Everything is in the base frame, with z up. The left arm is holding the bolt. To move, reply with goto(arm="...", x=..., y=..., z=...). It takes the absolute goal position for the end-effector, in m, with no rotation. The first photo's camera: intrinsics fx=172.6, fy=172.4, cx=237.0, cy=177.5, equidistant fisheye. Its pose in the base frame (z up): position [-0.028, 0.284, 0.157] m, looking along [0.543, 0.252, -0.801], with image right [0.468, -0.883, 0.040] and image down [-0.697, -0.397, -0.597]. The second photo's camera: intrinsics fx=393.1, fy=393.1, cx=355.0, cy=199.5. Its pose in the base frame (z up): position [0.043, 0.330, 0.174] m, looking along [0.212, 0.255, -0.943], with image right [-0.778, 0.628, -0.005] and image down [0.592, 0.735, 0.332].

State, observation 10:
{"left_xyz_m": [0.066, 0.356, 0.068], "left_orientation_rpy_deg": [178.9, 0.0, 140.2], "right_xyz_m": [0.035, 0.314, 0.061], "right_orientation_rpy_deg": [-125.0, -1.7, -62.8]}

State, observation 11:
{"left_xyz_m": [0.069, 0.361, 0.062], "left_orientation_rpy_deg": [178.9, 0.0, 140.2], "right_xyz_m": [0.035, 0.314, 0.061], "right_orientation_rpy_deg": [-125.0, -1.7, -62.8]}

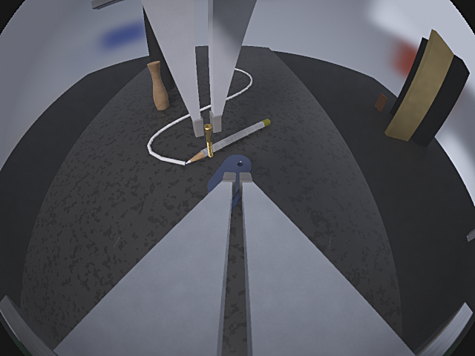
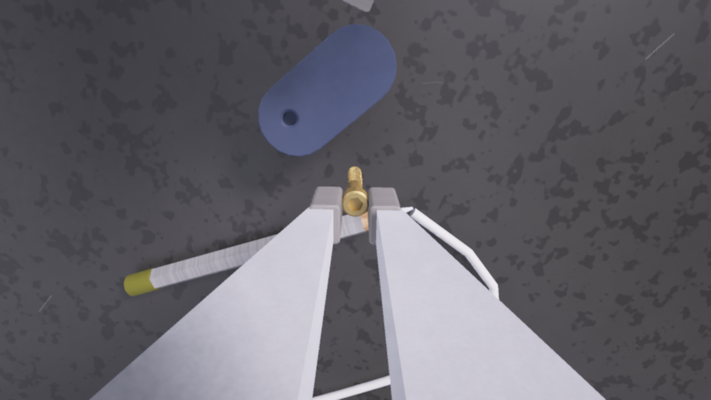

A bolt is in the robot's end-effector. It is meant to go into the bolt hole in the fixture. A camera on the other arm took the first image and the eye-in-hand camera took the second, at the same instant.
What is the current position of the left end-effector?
[0.069, 0.361, 0.062]

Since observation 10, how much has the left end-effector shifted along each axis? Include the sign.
[0.003, 0.005, -0.006]

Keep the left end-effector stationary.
goto(arm="left", x=0.069, y=0.361, z=0.062)
